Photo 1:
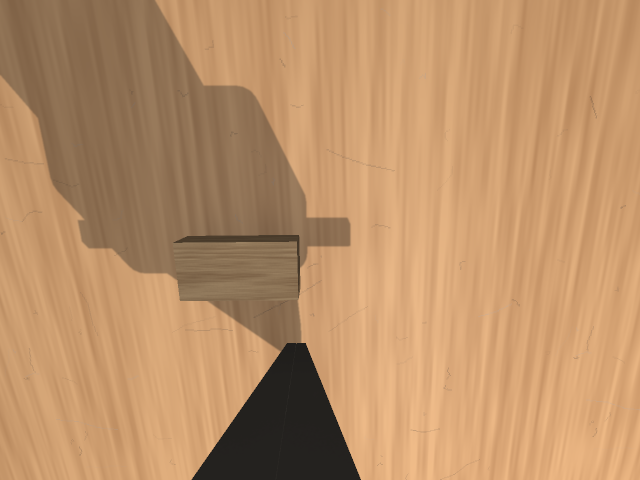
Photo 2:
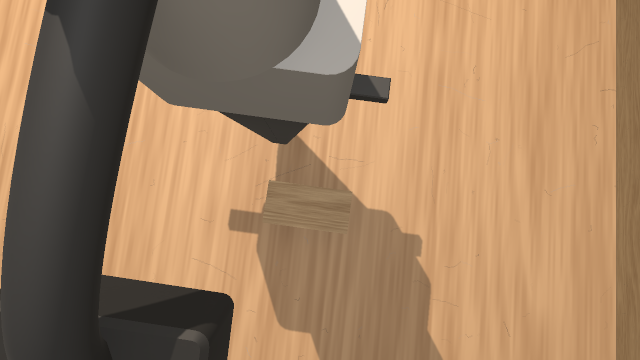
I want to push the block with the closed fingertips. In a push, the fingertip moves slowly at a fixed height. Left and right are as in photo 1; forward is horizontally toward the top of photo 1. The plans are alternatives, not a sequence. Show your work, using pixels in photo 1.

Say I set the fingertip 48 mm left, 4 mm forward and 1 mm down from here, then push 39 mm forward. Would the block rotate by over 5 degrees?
Center of mass: (241, 267)
Path: (205, 348) to (197, 278)
Looking along the push, its line passes 22 mm left of the center of mass.
Pushing on the left turns it clockwise.
Answer: Yes

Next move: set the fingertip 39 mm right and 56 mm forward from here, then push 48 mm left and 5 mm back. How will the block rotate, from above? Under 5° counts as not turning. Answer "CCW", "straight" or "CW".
Center of mass: (241, 267)
Path: (377, 252) to (276, 263)
The line of the push goes through the center of mass.
That leaves almost no lever to turn it.
Answer: straight

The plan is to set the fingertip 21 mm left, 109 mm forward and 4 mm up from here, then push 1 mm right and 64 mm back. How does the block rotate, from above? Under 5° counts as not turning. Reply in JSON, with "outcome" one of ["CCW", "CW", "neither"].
Center of mass: (241, 267)
Path: (243, 133) to (252, 276)
Looking along the push, its line passes 6 mm left of the center of mass.
Pushing on the left turns it clockwise.
Answer: {"outcome": "CW"}

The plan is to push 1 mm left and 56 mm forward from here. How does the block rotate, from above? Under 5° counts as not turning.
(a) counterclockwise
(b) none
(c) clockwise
Center of mass: (241, 267)
Path: (296, 355) to (293, 251)
Looking along the push, its line passes 25 mm right of the center of mass.
Pushing on the right turns it counterclockwise.
Answer: a

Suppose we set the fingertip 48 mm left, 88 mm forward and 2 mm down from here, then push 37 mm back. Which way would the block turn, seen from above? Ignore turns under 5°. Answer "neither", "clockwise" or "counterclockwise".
Center of mass: (241, 267)
Path: (190, 182) to (198, 259)
Looking along the push, its line passes 21 mm right of the center of mass.
Pushing on the right turns it counterclockwise.
Answer: counterclockwise

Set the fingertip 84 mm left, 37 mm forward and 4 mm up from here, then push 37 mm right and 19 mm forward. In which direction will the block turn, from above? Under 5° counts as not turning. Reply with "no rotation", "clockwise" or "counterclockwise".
Center of mass: (241, 267)
Path: (120, 291) to (194, 252)
Looking along the push, its line passes 17 mm left of the center of mass.
Pushing on the left turns it clockwise.
Answer: clockwise
